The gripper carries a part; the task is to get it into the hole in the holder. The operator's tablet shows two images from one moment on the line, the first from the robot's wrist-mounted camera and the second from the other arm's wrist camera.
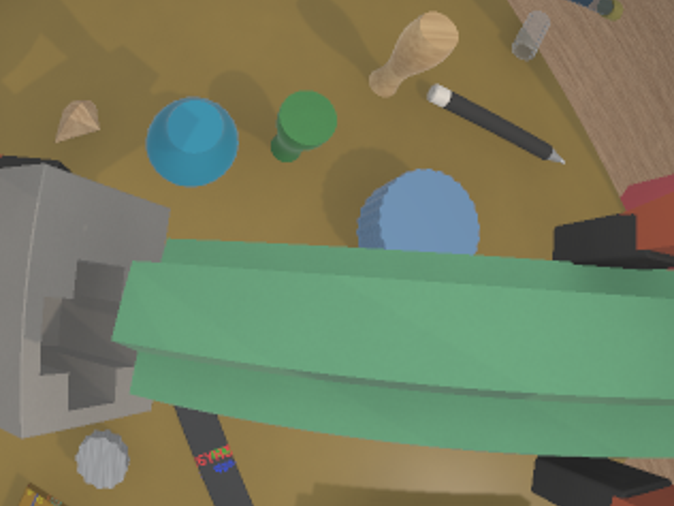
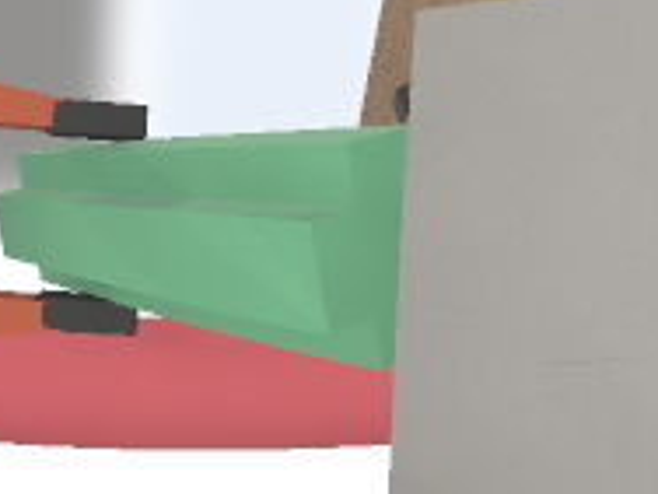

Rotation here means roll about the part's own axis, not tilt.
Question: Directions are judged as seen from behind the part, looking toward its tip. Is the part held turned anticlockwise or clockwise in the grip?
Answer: Clockwise
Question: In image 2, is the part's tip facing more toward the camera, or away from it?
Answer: Toward
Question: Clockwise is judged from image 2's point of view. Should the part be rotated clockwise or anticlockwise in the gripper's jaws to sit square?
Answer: Clockwise
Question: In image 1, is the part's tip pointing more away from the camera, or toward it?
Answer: Away
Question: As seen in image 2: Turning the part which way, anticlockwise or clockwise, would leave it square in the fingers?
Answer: Clockwise
